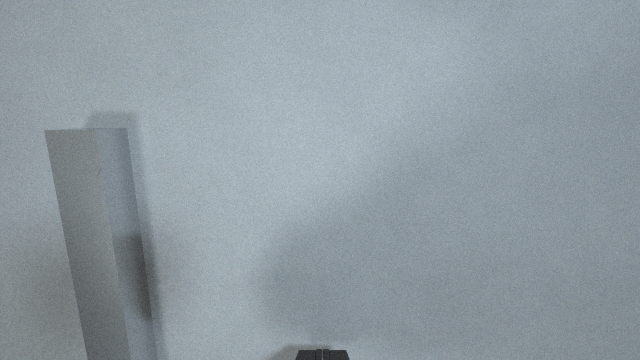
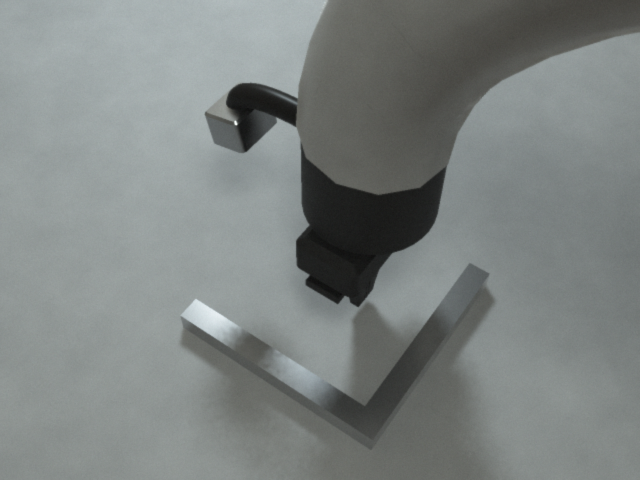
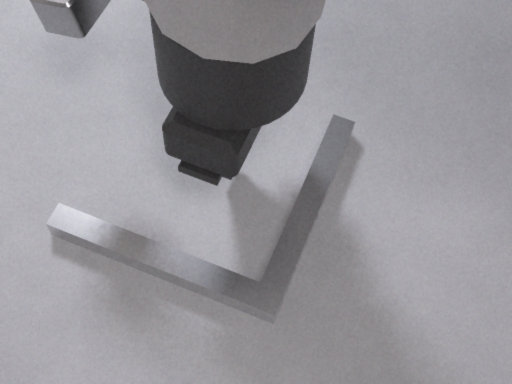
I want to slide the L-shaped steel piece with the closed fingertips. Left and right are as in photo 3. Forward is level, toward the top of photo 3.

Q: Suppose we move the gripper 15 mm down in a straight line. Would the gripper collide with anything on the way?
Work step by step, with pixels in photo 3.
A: Path of the gripper's tip: (231, 167) to (231, 180)
Height above the table: 8 mm to -8 mm
After 8 mm, a finger hits the table at (227, 173).
Answer: Yes.
